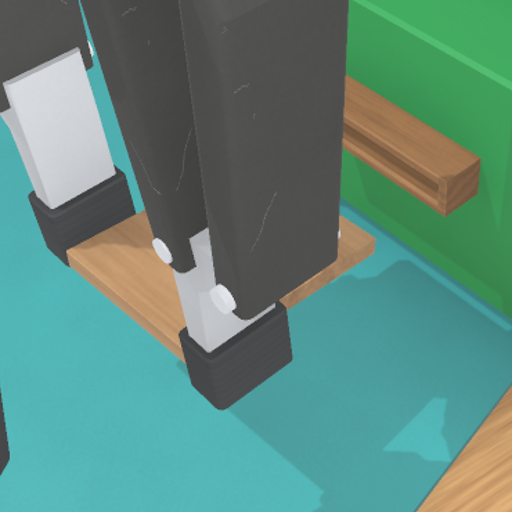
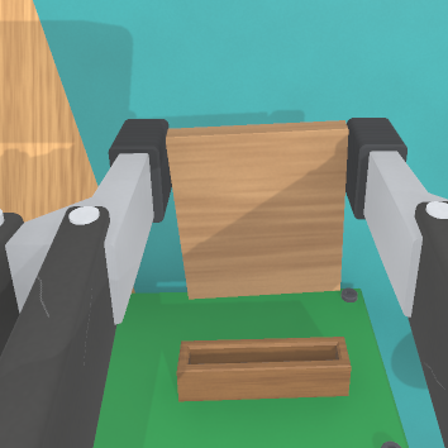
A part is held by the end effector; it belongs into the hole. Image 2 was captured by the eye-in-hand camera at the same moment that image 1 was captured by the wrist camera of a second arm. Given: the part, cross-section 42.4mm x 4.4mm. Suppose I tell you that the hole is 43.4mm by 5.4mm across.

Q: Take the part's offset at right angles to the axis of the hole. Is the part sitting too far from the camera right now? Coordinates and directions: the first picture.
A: Yes

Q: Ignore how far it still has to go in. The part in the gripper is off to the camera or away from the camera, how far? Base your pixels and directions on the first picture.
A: Away from the camera, 2.9 mm.

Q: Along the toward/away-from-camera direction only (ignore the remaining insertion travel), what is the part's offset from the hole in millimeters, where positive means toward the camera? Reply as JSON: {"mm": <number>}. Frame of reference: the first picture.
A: {"mm": -2.9}

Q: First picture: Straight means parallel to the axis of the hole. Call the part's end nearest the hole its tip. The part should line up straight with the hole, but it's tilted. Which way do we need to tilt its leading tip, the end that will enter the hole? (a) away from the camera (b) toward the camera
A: b

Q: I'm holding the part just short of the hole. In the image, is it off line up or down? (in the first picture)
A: down

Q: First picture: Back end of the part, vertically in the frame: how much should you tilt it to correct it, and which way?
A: 2.1°, down

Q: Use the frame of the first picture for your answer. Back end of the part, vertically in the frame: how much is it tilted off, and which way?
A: 2.1°, up
